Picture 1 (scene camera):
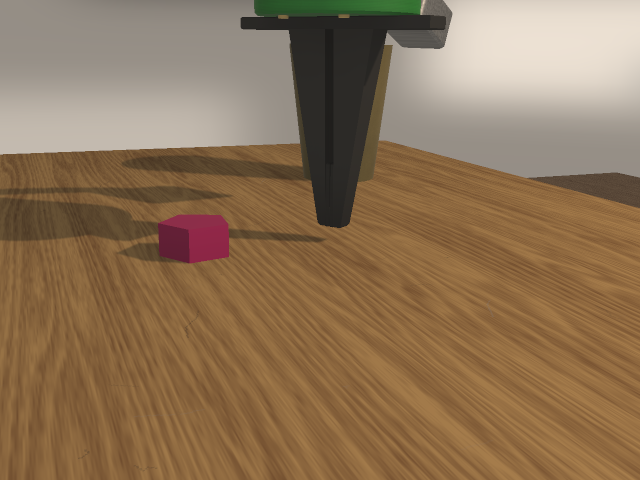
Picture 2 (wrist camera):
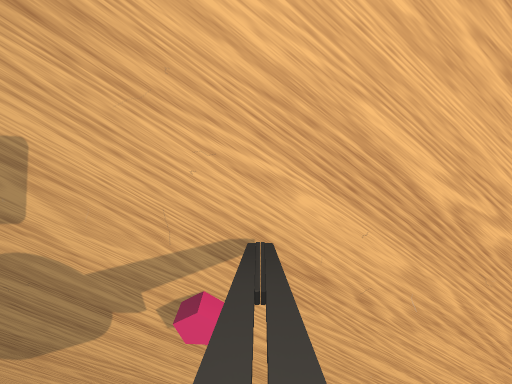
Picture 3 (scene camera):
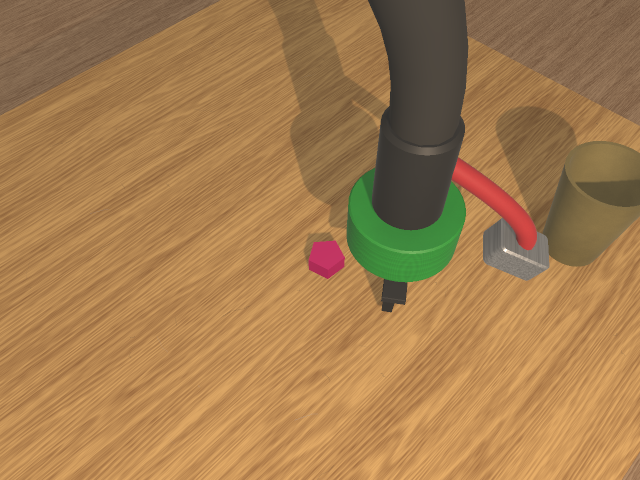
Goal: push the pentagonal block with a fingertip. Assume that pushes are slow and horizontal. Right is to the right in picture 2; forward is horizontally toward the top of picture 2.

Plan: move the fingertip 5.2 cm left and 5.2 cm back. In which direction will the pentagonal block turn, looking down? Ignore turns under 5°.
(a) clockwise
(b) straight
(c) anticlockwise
c
